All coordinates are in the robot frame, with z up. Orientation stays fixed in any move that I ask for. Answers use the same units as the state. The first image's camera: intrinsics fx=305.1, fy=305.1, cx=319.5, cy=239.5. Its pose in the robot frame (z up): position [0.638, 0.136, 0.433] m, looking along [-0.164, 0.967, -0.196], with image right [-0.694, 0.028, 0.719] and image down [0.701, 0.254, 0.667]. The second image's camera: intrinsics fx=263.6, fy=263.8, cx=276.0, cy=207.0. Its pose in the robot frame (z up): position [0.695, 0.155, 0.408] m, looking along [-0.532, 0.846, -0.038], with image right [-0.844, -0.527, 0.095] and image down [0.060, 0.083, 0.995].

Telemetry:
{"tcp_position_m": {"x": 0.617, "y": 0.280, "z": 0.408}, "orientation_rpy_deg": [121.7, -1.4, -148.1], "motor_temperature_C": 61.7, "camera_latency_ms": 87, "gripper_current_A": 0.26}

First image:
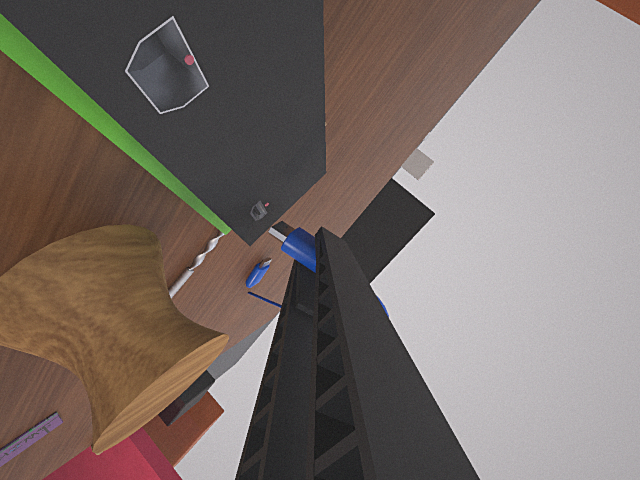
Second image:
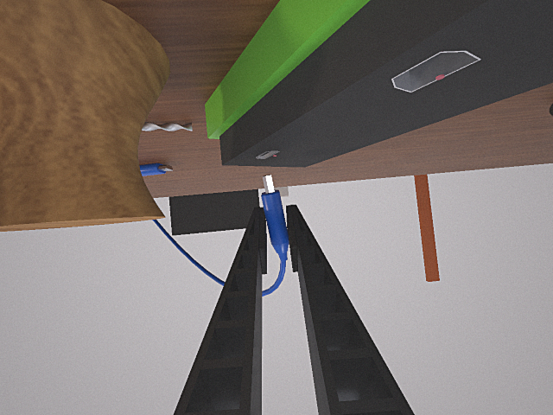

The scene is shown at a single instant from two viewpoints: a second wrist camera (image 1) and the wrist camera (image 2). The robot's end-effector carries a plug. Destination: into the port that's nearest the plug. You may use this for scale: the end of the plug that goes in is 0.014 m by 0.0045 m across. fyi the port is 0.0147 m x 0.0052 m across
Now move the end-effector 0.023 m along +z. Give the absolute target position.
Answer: {"x": 0.617, "y": 0.280, "z": 0.431}
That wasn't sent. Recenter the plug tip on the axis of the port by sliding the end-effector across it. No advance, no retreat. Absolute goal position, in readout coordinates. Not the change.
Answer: {"x": 0.617, "y": 0.278, "z": 0.408}
